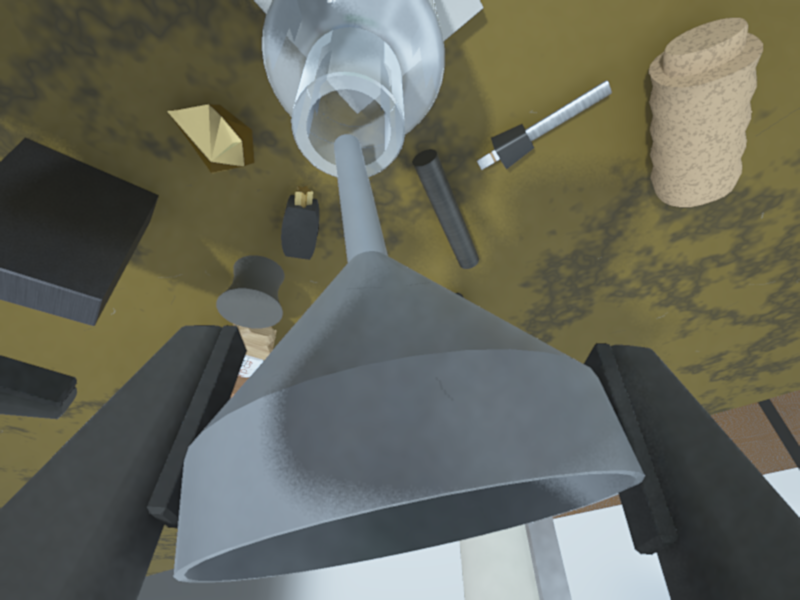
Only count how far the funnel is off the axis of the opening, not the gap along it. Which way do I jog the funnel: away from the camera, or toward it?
toward

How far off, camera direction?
2.7 mm too far from the camera.

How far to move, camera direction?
2.7 mm toward the camera.

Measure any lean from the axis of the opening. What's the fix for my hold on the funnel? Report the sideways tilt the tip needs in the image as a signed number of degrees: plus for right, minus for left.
10°

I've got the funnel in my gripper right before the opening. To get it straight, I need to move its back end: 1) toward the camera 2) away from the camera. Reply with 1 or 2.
1

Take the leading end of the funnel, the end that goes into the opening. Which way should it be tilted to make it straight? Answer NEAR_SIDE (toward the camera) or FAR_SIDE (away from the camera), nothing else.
FAR_SIDE
